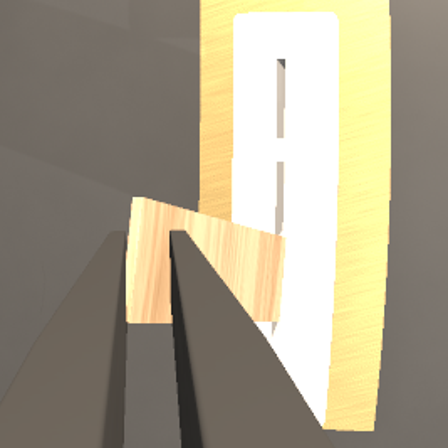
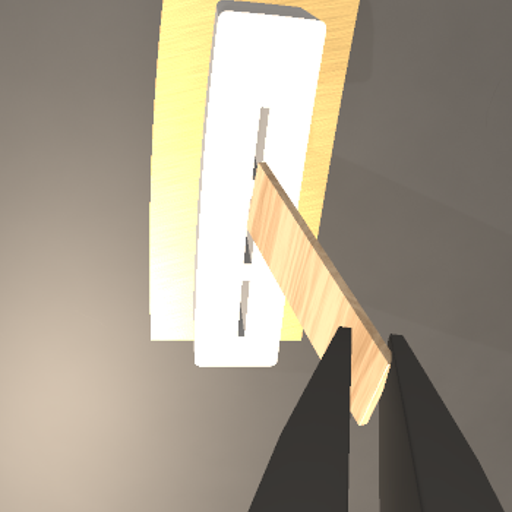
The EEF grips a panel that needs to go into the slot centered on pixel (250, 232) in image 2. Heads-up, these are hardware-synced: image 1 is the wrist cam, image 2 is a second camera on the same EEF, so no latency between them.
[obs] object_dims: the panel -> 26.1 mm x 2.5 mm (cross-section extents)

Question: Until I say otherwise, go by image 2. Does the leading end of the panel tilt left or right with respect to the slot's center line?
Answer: left

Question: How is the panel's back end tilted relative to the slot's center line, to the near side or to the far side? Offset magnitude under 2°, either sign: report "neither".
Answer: far side

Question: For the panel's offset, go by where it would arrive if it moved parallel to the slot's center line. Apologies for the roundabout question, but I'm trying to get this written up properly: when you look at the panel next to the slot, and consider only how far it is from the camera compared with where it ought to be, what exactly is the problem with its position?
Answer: It's too close to the camera
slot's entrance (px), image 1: (280, 202)
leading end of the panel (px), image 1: (279, 279)
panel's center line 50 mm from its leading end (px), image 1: (204, 269)
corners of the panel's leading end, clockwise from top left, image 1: (279, 237), (286, 237), (279, 321), (272, 320)
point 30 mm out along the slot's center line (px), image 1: (271, 210)
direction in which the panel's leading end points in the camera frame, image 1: [0.54, 0.20, 0.82]
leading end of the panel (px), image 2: (255, 195)
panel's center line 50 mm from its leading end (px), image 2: (320, 303)
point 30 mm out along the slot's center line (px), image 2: (258, 273)
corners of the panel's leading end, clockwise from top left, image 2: (258, 162), (265, 161), (252, 226), (246, 227)
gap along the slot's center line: 17.9 mm
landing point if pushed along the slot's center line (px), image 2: (251, 175)
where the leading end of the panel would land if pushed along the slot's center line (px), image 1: (284, 268)
